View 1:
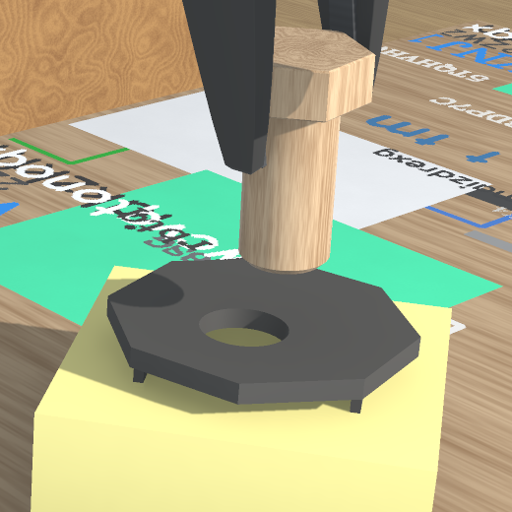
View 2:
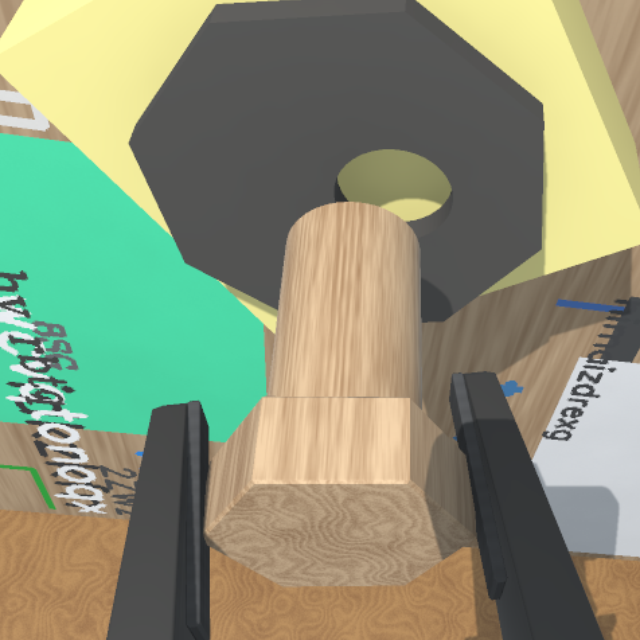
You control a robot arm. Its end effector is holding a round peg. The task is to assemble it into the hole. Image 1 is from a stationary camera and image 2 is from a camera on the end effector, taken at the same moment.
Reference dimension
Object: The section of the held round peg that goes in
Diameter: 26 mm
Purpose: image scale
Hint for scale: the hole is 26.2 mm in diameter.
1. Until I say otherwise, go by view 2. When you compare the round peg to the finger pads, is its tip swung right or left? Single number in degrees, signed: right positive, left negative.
8
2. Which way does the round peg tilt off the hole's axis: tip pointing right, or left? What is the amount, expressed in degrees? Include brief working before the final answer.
Tip at (354, 245)
50 mm back along its center line: (342, 466)
If it were straight, that would be at (327, 466)
The difference has a component of 15.3 px right
At about 6.27 px/mm, that's 15.3 / 6.27 = 2.4 mm
Its rear end leans asin(2.4 / 50) = 3° that way, so its tip points left
=> Left, 3°
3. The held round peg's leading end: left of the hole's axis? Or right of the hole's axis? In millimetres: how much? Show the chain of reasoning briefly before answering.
Tip at (354, 245), hole at (393, 197)
Gap along the axis ≈ 22.3 mm
Pushed straight in, it lands at (363, 170)
Its miss has a component of 33.0 px left
Scale that way ≈ 4.65 px/mm
Offset = 33.0 / 4.65 = 7.1 mm
=> Left, 7.1 mm
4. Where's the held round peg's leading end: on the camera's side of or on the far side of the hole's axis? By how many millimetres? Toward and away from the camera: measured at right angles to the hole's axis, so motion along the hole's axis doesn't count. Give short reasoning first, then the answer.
View 2: tip at (354, 245), hole at (393, 197)
View 1: tip at (283, 257), hole at (244, 327)
Let g be the gap along the axis, d the offset away from view 2's camera, and s the offset to the right in view 2
s ≈ -7.1 mm
In view 2 it looks 9.9 mm out along the axis: 0.67 g + 0.75 d + 0.02 s = 9.9
In view 1 it looks 9.5 mm across the axis (right is positive): -0.75 d - 0.66 s = 9.5
Solving: g = 22.2 mm, d = -6.4 mm
=> Camera's side, 6.4 mm
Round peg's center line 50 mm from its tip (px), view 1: (294, 92)
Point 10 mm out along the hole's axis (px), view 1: (246, 295)
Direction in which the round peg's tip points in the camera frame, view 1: [0.00, 0.91, 0.42]
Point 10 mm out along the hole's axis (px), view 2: (390, 229)
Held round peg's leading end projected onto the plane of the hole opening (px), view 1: (277, 328)
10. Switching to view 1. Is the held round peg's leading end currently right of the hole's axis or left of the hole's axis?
Right
